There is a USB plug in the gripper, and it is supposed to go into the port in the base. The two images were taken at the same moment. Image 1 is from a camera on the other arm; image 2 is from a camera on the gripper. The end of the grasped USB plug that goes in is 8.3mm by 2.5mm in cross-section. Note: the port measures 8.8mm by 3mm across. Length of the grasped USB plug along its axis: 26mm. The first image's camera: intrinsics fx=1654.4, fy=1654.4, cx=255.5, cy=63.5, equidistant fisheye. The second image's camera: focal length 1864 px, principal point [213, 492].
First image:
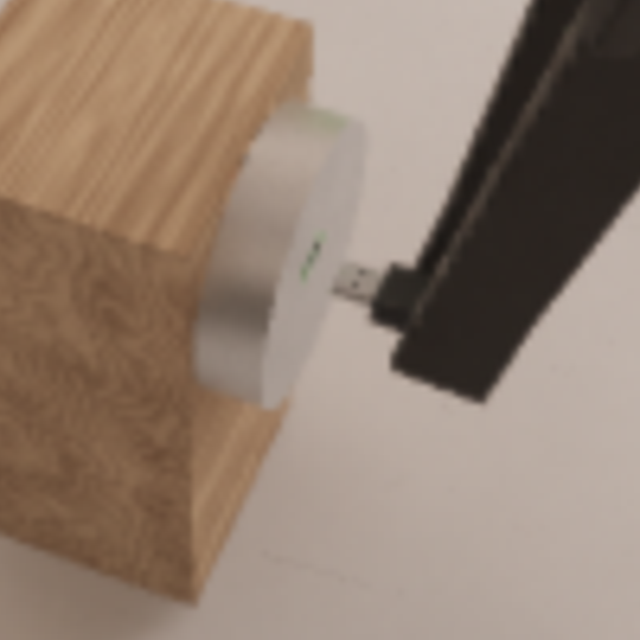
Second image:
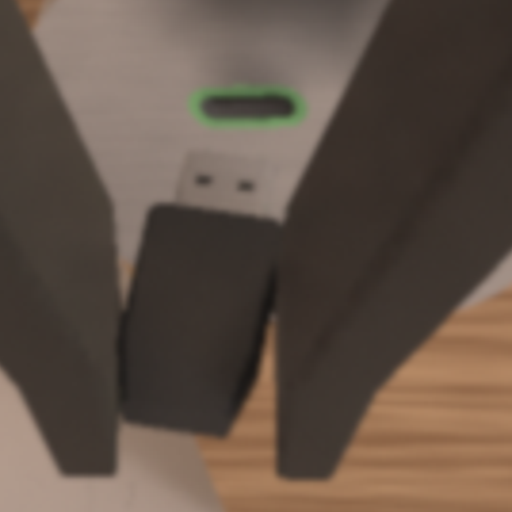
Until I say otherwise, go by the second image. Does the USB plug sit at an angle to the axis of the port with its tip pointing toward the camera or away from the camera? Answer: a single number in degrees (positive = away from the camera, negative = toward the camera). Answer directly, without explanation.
-3
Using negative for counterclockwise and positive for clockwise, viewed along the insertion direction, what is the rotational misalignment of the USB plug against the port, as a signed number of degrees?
+14°
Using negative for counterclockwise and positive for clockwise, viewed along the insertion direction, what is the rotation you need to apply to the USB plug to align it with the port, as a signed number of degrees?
-14°
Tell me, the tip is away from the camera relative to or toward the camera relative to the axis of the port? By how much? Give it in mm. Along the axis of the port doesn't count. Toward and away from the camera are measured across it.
away, 1.8 mm
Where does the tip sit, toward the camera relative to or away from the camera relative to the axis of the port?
away
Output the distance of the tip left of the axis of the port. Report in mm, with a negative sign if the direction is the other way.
0.2
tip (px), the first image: [337, 277]
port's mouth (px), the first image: [311, 257]
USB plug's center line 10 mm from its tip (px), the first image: [396, 297]
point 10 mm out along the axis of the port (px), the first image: [370, 276]
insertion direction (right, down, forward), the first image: [-0.93, -0.26, 0.25]
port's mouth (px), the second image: [247, 107]
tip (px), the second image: [231, 162]
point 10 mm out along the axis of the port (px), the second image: [226, 193]
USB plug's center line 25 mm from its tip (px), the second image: [178, 405]
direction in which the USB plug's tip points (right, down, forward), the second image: [0.17, -0.86, 0.48]
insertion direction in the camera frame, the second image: [0.19, -0.83, 0.52]
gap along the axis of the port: 4.9 mm
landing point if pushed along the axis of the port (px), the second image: [241, 120]
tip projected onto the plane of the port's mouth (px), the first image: [309, 268]
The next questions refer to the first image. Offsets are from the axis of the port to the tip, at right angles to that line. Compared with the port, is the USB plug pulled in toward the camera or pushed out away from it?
Pushed out
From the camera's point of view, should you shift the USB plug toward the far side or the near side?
The near side
